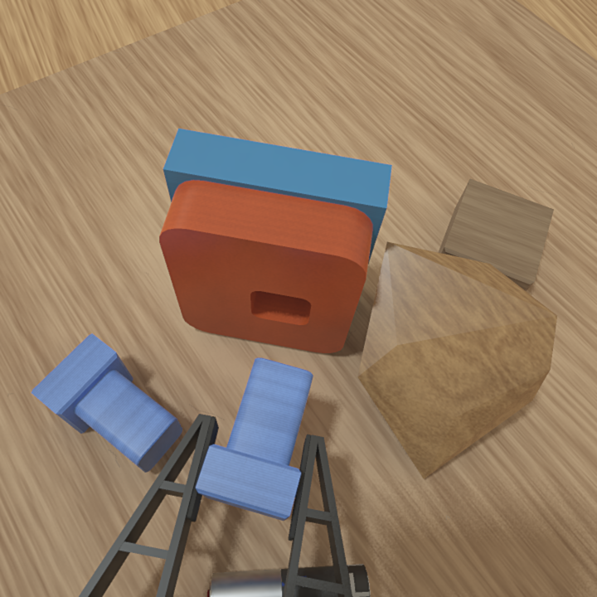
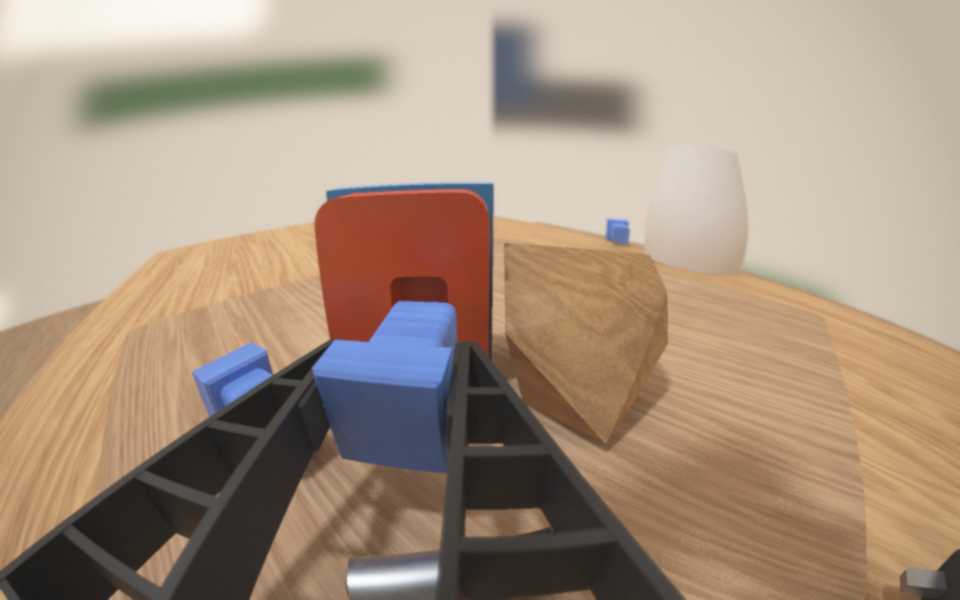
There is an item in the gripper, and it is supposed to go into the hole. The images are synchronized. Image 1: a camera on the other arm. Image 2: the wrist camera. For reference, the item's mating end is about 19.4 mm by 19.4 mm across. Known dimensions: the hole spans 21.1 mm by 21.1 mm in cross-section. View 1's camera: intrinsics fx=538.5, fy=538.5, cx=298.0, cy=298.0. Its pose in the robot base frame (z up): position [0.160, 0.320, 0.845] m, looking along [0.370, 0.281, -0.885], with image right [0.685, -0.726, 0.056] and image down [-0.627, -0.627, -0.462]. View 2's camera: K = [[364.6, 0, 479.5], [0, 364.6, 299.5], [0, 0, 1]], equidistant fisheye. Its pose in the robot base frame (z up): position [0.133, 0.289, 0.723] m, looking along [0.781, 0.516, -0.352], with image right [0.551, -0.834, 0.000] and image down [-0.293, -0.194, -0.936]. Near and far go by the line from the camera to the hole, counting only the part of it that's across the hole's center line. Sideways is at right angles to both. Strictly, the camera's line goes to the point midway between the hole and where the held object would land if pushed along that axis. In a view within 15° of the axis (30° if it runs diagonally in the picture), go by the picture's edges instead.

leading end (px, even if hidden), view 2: (425, 330)
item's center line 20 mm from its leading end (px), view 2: (409, 367)

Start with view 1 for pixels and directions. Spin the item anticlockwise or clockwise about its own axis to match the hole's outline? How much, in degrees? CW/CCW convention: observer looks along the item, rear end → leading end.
0.0 deg
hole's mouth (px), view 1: (280, 308)

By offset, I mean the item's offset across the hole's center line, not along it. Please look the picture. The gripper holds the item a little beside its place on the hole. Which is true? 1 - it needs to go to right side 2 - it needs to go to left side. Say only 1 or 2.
2

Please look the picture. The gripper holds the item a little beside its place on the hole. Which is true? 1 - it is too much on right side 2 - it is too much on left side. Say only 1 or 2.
1
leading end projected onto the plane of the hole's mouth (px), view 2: (434, 303)
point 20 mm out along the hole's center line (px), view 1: (269, 361)
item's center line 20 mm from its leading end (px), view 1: (266, 431)

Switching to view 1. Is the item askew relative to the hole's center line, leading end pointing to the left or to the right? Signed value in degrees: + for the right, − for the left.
5.1

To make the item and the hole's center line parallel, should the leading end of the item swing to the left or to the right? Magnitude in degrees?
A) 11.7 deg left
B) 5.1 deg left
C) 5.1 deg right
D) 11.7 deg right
B

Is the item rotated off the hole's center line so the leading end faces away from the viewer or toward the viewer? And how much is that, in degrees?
4.1 deg toward
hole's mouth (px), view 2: (419, 304)

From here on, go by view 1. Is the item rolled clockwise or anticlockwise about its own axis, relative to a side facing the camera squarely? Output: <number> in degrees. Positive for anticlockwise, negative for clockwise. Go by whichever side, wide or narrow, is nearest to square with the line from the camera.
3.6
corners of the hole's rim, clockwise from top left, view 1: (250, 289), (312, 300), (307, 326), (251, 316)
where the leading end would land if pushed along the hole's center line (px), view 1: (295, 311)
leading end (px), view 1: (283, 372)

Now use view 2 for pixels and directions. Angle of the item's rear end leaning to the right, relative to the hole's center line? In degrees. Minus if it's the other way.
-3.5
